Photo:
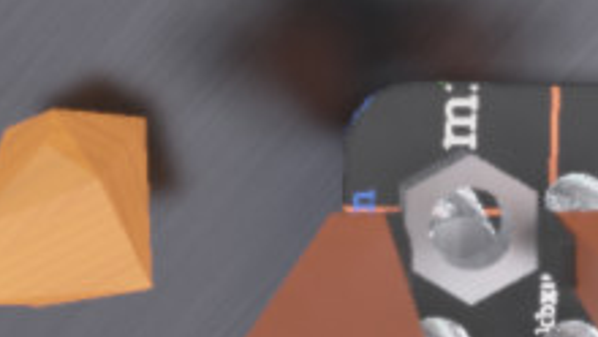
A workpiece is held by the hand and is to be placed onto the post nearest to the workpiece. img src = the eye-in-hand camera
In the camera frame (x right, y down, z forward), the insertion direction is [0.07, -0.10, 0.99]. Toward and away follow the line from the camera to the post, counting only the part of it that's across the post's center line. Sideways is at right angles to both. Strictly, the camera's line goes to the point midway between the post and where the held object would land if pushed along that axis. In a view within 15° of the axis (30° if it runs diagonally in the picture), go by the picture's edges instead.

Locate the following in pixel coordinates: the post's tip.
[462, 250]
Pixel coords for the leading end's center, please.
[461, 219]
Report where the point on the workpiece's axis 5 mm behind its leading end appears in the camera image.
[467, 224]
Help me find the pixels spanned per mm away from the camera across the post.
7.4
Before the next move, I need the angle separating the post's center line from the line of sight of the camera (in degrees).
18.4
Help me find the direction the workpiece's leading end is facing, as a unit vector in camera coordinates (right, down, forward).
[0.07, 0.02, 1.00]
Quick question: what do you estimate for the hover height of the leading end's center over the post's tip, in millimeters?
1.2
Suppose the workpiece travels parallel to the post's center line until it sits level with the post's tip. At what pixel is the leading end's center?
[460, 216]
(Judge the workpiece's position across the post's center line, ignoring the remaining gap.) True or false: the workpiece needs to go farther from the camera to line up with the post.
True
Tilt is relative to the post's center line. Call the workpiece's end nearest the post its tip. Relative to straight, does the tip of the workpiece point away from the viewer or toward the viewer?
away
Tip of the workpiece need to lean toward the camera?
Yes
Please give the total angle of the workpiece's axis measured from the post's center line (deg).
6.9
